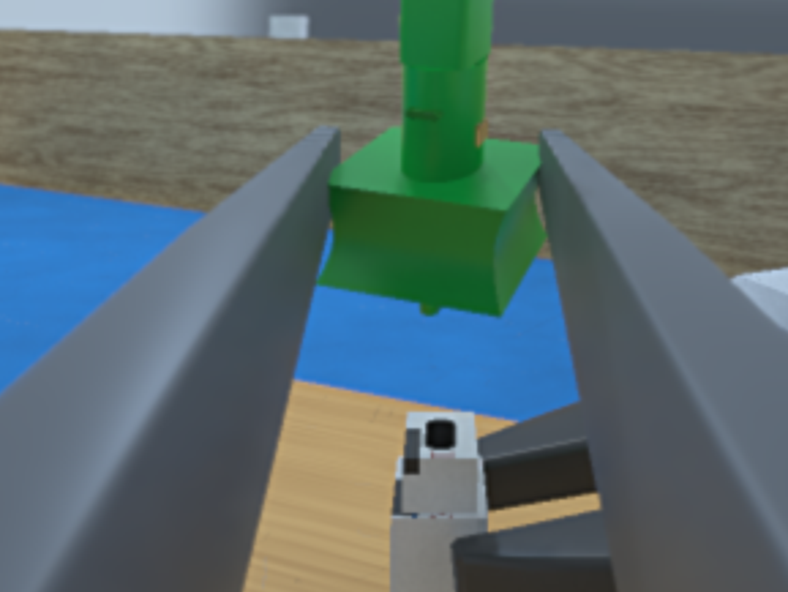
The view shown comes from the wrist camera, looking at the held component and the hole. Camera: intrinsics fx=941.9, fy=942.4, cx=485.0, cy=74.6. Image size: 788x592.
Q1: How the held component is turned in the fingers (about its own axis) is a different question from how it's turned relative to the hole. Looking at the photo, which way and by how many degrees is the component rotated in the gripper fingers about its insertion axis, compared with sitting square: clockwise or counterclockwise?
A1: clockwise, 18°

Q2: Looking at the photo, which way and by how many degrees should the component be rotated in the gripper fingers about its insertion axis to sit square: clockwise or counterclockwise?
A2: counterclockwise, 18°

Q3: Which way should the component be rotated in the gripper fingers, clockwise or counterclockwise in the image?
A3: Counterclockwise

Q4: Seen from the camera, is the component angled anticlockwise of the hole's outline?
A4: No

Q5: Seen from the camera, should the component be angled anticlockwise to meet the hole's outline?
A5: Yes

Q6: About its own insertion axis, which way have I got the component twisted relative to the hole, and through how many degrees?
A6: Clockwise, through 18 degrees.

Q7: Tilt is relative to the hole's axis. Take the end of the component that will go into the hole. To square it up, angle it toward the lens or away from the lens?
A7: Toward the lens

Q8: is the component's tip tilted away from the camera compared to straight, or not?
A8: yes

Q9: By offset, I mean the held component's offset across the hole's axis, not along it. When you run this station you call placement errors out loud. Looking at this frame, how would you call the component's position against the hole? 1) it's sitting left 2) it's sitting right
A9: 1

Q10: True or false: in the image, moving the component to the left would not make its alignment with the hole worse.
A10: False

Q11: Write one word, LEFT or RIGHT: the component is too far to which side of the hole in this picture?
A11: LEFT
